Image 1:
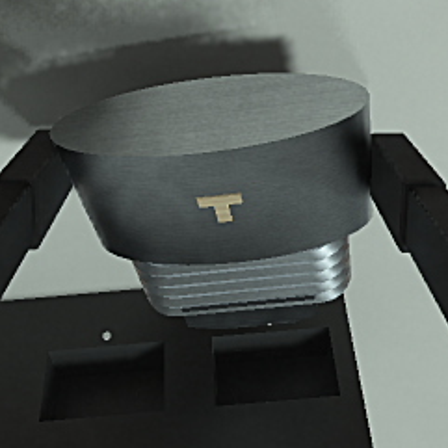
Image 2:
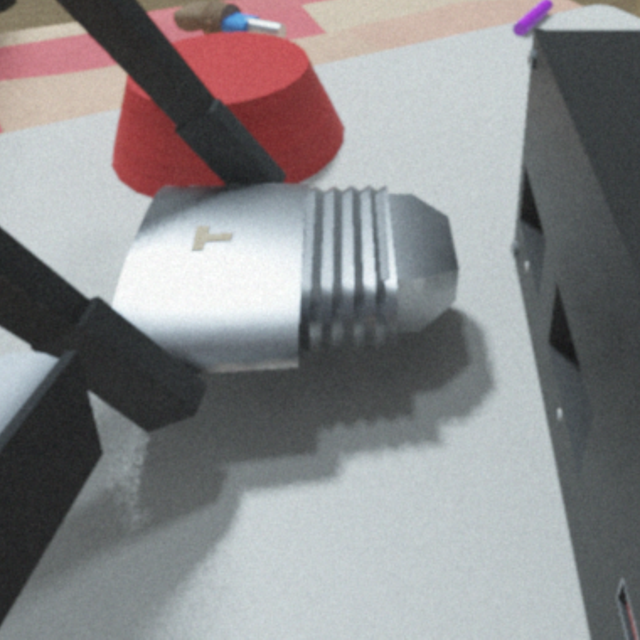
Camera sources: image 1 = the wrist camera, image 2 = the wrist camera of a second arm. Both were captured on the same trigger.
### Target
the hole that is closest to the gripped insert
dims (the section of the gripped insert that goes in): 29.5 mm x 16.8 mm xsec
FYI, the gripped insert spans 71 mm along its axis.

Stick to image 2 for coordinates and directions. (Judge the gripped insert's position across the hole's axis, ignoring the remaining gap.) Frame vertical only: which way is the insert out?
Toward the bottom
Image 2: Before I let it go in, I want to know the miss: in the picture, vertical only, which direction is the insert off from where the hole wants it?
Down
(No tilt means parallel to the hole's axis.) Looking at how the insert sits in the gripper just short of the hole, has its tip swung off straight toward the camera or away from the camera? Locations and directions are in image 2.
Its tip has swung 5° away from the camera.
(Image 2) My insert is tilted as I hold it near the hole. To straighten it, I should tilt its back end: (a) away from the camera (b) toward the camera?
a
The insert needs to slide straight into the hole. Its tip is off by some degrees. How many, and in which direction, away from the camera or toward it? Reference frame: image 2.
5 degrees, away from the camera.
